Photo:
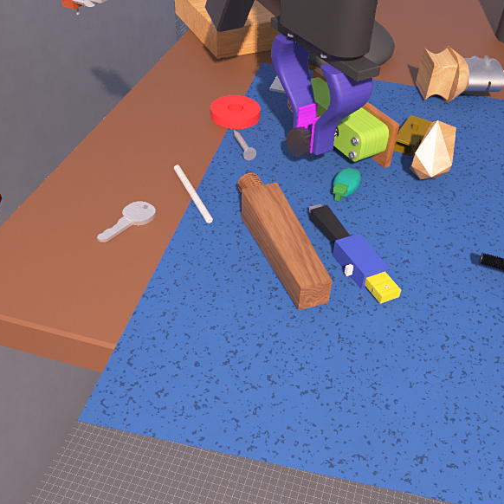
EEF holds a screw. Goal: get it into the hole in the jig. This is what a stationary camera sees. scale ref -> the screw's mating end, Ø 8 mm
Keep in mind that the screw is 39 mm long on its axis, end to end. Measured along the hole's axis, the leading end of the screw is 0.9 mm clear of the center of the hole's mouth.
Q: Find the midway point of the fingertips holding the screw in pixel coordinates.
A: (312, 144)

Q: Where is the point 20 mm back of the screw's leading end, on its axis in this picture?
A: (314, 137)

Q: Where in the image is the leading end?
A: (333, 131)

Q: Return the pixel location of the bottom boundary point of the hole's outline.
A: (335, 137)

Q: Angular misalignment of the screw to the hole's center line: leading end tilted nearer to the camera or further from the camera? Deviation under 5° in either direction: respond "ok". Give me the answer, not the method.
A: further

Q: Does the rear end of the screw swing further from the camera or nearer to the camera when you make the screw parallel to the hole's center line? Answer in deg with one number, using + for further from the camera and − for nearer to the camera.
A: 11

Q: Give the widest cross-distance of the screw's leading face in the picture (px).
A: 11 px

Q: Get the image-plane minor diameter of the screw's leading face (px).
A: 8 px

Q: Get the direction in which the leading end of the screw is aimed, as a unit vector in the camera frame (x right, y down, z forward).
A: [0.72, -0.39, 0.57]

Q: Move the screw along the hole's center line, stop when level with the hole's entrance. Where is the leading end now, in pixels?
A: (334, 130)

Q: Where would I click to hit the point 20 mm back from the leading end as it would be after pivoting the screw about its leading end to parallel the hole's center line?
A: (311, 138)

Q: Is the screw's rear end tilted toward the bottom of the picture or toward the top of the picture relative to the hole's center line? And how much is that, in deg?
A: 0°

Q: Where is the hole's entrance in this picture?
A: (333, 130)
